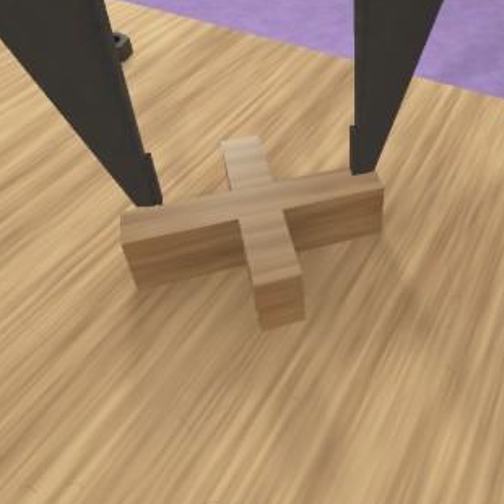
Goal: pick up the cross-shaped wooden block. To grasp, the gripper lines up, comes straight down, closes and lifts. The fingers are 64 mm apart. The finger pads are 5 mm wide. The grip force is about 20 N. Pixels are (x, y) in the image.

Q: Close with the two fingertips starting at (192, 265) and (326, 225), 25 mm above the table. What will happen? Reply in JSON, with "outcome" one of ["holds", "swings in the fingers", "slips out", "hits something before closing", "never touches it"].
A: {"outcome": "holds"}
